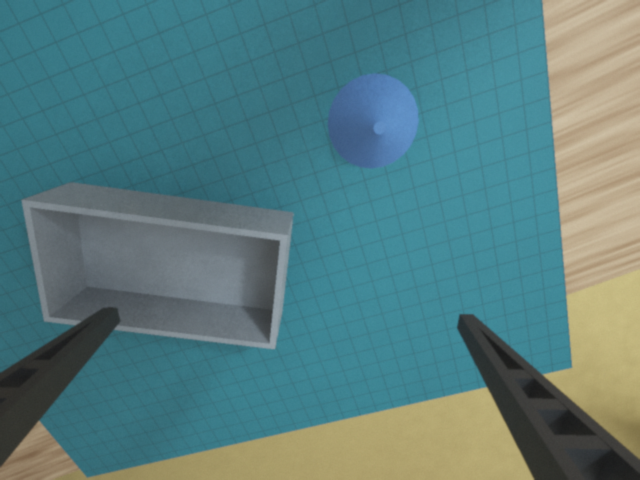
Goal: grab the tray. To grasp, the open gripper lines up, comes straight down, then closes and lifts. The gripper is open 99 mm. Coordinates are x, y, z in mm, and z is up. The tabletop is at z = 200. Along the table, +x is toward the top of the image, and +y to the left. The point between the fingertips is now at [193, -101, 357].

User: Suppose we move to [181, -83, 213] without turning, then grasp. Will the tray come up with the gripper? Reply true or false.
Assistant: false

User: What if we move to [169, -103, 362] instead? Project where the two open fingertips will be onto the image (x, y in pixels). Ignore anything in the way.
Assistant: [132, 391] and [459, 398]

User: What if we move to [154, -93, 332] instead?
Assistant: [155, 361] and [403, 366]
